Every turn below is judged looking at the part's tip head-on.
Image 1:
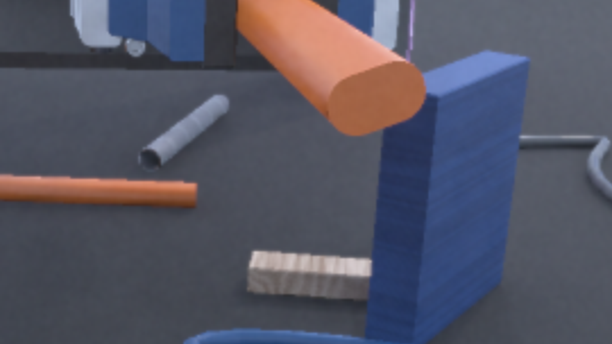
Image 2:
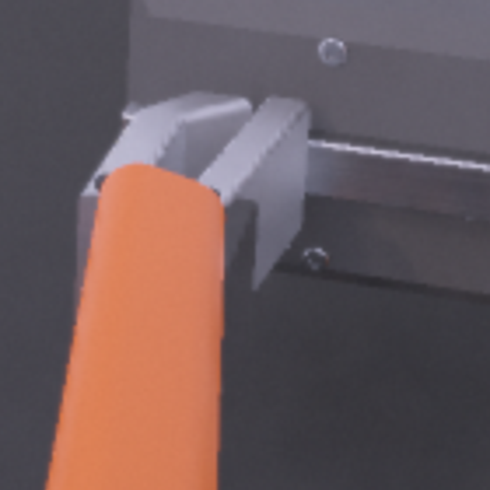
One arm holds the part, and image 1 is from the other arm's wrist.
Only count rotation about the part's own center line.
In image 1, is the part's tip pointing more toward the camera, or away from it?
Toward
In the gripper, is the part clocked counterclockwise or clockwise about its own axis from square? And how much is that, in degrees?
20.2° counterclockwise
